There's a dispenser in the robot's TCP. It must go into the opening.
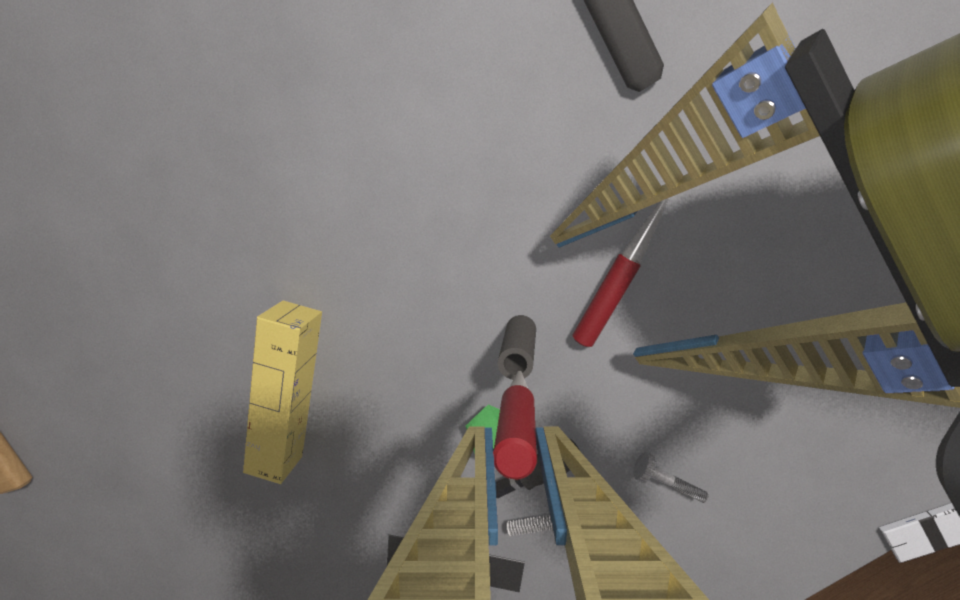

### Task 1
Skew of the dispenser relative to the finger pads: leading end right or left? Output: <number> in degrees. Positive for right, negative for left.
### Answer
6
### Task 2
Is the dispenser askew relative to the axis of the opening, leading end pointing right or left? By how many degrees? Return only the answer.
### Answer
left, 1°
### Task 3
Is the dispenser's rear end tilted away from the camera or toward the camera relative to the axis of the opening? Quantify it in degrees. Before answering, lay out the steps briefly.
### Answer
If it were straight, the dispenser would be seen about 27° from end-on
It's seen about 16° from end-on
Its rear end leans 27 - 16 = 11° toward the camera, so its leading end points away from the camera
Answer: toward, 11°
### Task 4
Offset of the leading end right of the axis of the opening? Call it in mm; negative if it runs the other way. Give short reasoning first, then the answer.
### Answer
Leading end at [519, 373], opening at [515, 364]
Gap along the axis ≈ 8.9 mm
Pushed straight in, it lands at [520, 363]
Its miss has a component of 5.4 px right
Scale that way ≈ 2.44 px/mm
Offset = 5.4 / 2.44 = 2.2 mm
Answer: 2.2
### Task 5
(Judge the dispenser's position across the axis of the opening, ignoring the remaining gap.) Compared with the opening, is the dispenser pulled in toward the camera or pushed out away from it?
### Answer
Pulled in
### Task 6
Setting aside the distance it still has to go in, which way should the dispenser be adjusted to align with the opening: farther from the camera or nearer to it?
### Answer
Farther
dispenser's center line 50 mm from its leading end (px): [516, 420]
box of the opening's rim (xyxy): [503, 353, 527, 374]
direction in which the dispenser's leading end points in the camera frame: [0.11, -0.14, 0.98]
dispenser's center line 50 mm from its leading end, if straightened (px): [509, 447]
